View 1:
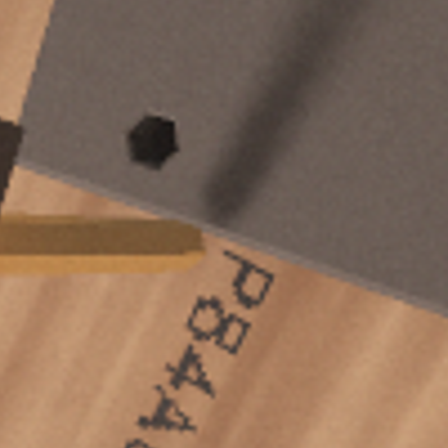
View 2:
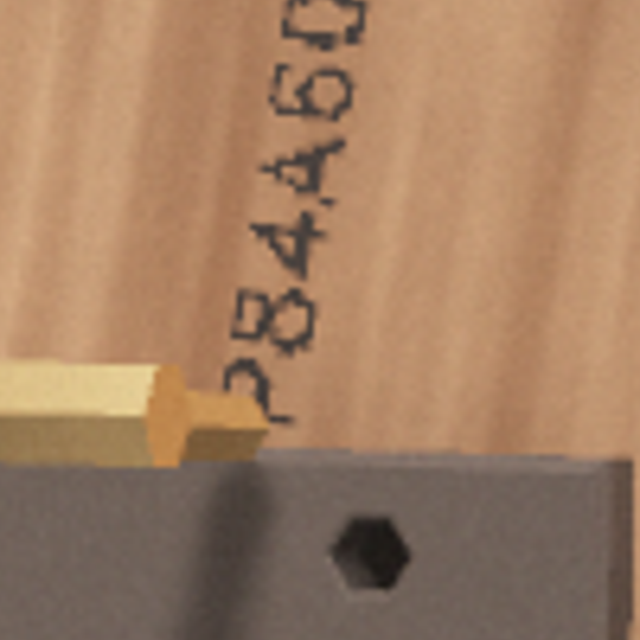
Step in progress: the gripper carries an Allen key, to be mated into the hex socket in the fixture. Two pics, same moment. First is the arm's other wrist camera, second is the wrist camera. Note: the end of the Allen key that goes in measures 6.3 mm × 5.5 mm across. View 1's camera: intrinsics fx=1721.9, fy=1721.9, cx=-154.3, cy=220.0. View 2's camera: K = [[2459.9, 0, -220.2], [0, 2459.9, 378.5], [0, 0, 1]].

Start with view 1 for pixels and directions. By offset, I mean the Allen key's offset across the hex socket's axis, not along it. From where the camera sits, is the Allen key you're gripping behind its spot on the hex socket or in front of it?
In front
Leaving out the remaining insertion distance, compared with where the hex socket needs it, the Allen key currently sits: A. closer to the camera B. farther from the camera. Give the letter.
A
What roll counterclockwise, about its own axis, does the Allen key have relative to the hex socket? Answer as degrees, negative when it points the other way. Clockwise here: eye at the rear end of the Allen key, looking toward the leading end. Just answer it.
0.0
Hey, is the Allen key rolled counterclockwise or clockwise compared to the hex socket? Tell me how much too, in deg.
0.0°
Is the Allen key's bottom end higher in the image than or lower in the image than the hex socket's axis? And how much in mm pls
12 mm lower
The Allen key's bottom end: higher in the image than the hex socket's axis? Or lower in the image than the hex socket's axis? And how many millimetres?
12 mm lower
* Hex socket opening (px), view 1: [152, 140]
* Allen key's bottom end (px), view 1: [183, 245]
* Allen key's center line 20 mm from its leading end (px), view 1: [112, 245]
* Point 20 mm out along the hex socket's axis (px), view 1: [83, 129]
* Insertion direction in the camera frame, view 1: [0.55, 0.02, 0.84]
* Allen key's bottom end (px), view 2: [236, 428]
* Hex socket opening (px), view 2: [368, 557]
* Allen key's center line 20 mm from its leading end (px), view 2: [138, 423]
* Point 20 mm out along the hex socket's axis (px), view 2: [279, 566]
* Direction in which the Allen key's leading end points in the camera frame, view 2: [0.54, 0.03, 0.84]
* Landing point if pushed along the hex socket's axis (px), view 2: [258, 428]
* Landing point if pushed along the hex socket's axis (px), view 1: [198, 246]
